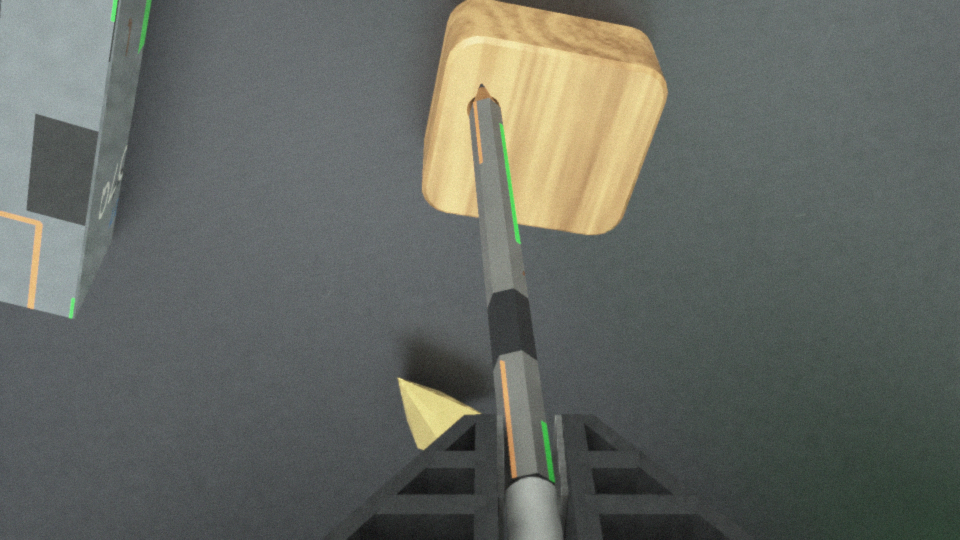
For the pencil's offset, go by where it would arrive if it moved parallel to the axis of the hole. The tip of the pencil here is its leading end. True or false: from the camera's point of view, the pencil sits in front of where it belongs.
True
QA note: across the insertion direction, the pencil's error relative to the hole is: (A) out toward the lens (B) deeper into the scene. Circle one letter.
A
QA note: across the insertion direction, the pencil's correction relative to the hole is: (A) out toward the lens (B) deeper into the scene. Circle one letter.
B
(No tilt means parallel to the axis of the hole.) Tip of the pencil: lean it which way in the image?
Right
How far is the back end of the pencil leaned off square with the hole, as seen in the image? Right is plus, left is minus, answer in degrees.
2°
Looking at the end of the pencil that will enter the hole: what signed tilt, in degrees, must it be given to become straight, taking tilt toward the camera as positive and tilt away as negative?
-2°
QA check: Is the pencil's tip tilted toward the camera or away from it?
The tip is tilted 2° toward the camera.
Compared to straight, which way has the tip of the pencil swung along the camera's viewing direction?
Toward the camera
